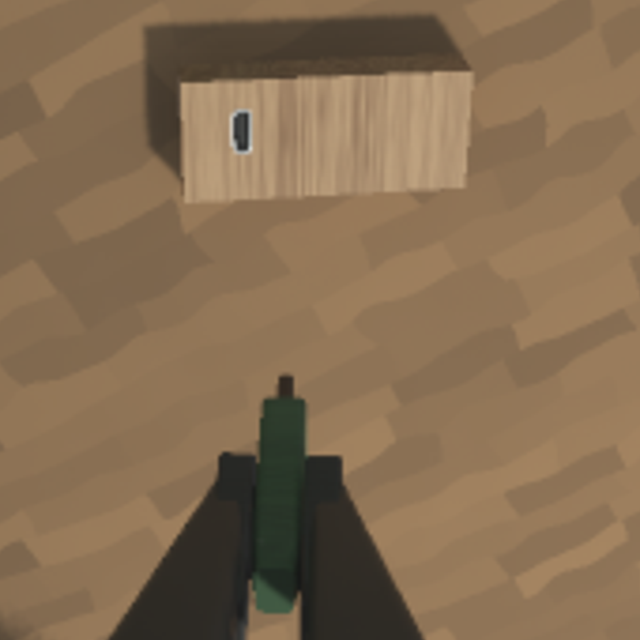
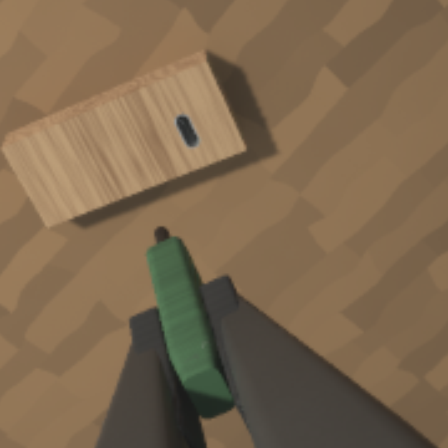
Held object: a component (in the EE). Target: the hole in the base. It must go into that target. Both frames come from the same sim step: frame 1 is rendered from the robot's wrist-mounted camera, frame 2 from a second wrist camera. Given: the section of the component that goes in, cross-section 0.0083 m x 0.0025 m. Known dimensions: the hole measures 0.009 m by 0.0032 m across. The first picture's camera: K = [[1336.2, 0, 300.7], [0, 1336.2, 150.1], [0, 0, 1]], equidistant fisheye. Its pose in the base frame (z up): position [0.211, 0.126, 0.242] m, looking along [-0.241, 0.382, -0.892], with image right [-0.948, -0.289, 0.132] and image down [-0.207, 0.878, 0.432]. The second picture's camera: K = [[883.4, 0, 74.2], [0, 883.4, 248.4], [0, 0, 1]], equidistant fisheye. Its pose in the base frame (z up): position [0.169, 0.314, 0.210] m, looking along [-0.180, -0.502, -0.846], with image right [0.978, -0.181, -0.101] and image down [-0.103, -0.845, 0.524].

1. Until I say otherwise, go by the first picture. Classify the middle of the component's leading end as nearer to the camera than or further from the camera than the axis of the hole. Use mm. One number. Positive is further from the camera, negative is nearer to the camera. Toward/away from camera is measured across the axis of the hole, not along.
+10.7

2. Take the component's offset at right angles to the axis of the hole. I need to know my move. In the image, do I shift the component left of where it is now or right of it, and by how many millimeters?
Right of it, 2.2 mm

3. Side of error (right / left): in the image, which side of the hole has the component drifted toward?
Left

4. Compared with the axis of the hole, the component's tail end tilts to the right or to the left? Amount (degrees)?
Left, 9°

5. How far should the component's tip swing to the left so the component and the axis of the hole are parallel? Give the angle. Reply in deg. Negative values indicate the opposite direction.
+9

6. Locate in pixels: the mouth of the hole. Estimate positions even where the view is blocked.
[242, 131]

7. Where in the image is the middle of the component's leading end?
[286, 395]

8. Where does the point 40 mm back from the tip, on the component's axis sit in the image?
[275, 578]

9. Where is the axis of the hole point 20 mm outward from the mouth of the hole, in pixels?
[252, 178]

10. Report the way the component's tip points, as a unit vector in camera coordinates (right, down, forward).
[0.02, -0.43, 0.90]

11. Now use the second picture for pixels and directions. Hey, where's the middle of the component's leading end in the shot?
[167, 245]

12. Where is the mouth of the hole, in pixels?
[187, 131]

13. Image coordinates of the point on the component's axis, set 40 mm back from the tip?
[206, 384]

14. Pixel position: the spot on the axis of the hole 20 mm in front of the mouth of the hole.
[188, 166]

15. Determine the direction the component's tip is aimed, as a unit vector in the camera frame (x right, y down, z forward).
[-0.04, -0.47, 0.88]

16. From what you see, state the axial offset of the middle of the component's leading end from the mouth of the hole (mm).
71.1 mm

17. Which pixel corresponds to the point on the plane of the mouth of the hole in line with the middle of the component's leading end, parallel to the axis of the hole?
[170, 93]

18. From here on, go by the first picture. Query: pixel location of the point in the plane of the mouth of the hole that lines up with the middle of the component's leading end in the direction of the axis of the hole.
[241, 182]
